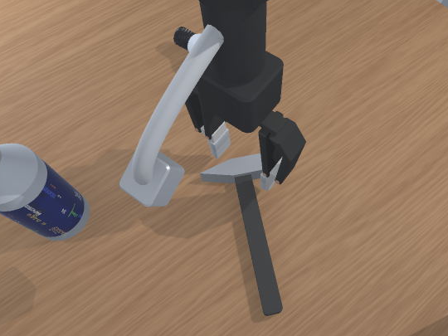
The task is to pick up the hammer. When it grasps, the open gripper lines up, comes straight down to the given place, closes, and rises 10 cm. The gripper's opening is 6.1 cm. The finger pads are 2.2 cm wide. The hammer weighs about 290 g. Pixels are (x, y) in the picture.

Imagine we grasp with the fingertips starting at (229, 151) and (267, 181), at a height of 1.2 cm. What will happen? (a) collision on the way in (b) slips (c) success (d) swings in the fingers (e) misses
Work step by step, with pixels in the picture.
Way in: clear.
The fingers overlap it by 1.1 cm from their tips.
Width at the pads: 4.1 cm
Once gripped, the pads press on it about 15° from head-on.
Weight: about 290 g
Center of mass: (244, 176), 1.2 cm horizontally from the middle of where it's gripped
The pads can hold that.
Answer: c
